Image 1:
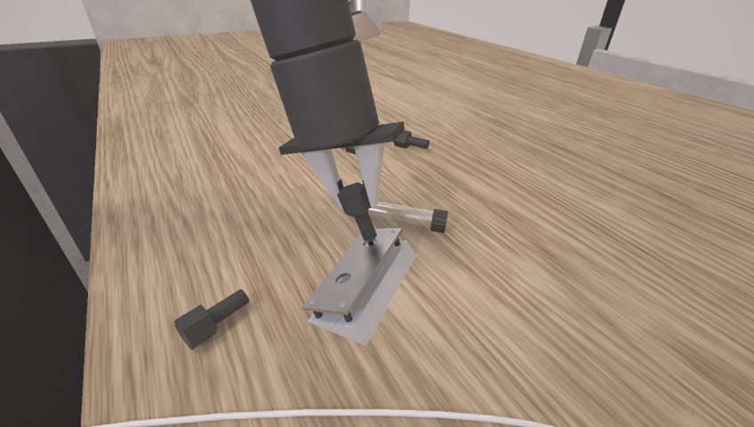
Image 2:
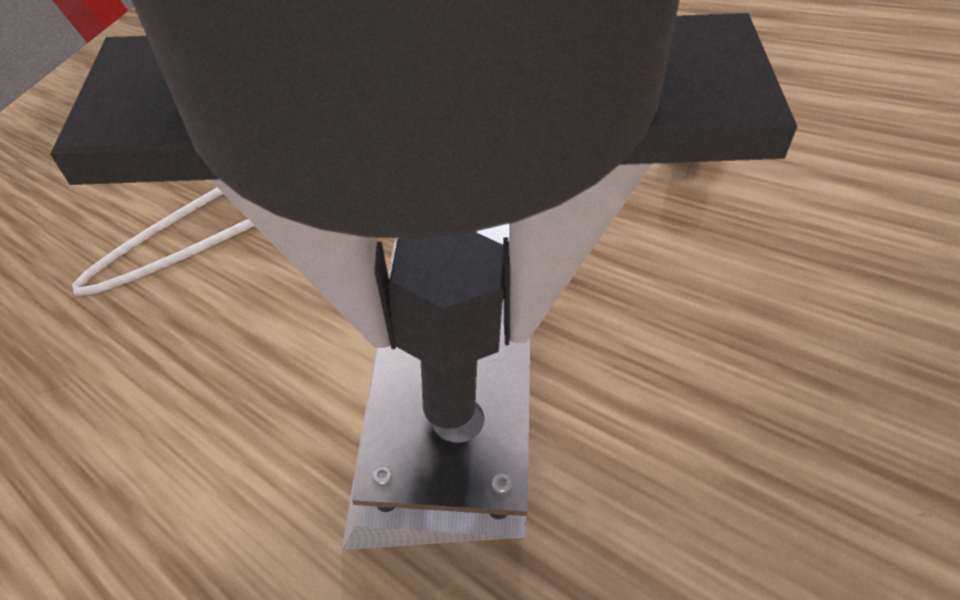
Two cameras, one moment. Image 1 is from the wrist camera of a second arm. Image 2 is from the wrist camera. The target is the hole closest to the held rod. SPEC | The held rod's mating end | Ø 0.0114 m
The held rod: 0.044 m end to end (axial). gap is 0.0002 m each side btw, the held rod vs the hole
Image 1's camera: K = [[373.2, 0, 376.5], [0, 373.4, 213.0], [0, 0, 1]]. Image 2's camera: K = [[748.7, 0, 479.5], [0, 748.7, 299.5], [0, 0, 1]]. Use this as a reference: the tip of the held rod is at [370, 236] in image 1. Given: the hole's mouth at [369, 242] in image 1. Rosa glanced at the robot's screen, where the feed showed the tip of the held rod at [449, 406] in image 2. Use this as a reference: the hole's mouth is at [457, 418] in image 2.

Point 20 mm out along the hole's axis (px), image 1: [362, 221]
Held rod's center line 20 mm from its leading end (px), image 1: [361, 216]
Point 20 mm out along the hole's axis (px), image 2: [458, 368]
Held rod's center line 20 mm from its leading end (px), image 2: [448, 348]
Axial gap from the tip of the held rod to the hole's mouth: 5.4 mm
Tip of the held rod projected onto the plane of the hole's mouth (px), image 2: [449, 418]
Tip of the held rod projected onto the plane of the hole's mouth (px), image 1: [372, 242]
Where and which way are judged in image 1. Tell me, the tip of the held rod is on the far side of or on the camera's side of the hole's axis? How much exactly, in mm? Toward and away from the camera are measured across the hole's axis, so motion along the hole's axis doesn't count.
1.0 mm to the camera's side
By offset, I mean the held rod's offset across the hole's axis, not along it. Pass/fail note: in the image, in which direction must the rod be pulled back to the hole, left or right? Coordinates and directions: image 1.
Left
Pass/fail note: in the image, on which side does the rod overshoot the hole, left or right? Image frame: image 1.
Right
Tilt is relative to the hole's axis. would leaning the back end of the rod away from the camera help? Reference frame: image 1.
yes
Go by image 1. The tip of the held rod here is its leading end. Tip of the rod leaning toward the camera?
No
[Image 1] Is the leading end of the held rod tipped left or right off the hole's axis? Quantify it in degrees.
2.0° right
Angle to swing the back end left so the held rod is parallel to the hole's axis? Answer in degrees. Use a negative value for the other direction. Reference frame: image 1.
-2.0
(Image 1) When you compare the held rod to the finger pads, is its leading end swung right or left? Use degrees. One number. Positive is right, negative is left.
3.2
